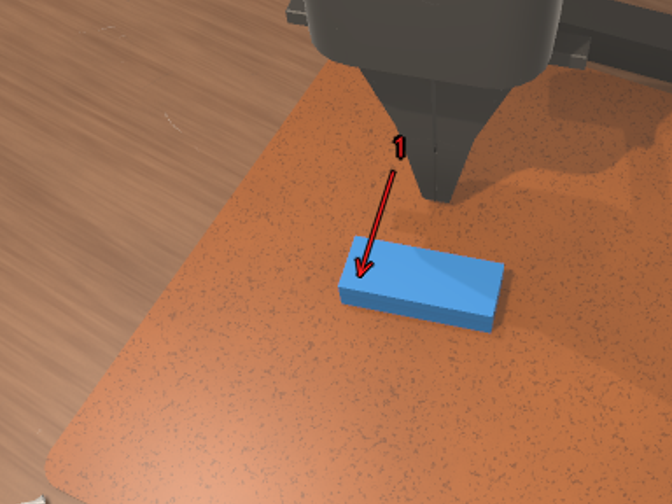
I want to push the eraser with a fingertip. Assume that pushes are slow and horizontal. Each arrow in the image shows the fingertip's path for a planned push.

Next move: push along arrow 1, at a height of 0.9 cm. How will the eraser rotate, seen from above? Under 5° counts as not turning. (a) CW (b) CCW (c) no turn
b
